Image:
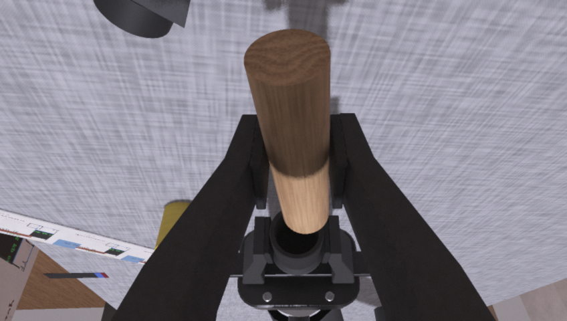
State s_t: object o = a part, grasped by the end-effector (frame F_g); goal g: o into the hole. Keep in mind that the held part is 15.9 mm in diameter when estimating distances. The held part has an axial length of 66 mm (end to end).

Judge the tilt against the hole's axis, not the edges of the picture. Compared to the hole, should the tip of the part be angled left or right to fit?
Left.
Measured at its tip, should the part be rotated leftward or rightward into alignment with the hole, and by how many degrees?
Leftward, 4°
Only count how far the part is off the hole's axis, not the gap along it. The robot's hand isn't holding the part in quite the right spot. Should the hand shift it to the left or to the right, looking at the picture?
It should shift it to the left.
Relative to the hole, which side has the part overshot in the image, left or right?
Right
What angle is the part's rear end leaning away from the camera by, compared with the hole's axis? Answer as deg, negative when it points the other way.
7
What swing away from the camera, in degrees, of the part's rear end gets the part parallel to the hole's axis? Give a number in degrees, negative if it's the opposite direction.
-7
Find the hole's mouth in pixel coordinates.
[296, 231]
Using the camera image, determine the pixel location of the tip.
[305, 211]
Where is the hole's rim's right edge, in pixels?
[319, 231]
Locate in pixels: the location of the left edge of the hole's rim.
[274, 231]
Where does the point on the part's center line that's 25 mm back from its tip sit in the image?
[301, 173]
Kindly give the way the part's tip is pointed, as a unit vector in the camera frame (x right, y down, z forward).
[0.09, 0.57, 0.82]
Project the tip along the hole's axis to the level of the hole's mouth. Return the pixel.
[305, 224]
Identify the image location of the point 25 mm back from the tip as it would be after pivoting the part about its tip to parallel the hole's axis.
[307, 182]
